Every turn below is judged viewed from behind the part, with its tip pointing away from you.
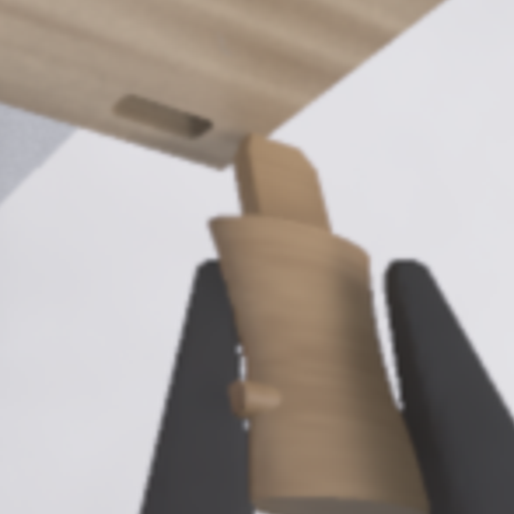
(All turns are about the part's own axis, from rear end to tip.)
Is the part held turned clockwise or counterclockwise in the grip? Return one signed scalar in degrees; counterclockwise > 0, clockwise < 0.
-30
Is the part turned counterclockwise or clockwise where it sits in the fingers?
Clockwise
